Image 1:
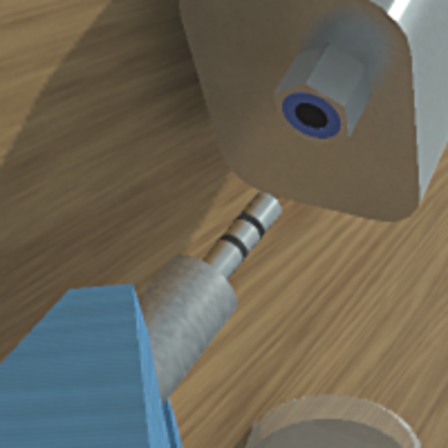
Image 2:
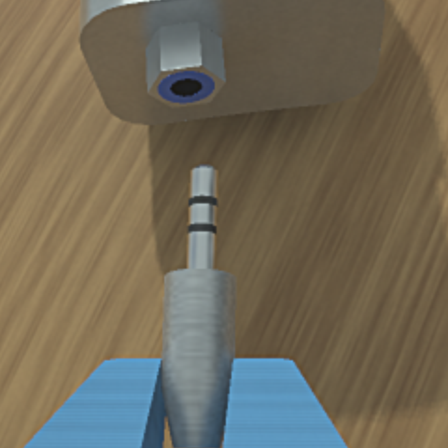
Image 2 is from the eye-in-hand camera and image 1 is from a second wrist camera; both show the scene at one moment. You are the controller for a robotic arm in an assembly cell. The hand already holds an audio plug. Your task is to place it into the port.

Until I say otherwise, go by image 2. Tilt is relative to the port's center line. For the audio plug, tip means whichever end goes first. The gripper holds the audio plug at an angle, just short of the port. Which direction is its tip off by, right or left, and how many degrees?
Right, 7 degrees

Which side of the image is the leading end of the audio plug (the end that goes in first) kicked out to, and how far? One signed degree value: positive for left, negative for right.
-7°

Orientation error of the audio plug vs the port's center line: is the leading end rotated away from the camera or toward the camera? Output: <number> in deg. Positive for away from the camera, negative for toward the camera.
-6

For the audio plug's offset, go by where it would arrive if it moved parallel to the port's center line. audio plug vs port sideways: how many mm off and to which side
1.6 mm, right

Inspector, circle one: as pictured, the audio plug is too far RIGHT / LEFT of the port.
Right
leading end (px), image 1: [270, 201]
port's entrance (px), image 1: [311, 115]
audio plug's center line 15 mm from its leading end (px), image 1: [196, 292]
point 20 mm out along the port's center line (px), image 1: [239, 243]
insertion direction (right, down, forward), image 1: [0.40, -0.83, 0.38]
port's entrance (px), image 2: [186, 87]
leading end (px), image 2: [204, 168]
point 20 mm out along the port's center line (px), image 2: [196, 224]
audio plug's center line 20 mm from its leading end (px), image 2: [199, 327]
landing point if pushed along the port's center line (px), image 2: [198, 85]
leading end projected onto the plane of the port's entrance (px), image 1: [312, 125]

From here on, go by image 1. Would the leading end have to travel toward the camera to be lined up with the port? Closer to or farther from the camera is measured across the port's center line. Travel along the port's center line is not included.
yes

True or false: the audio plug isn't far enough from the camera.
False
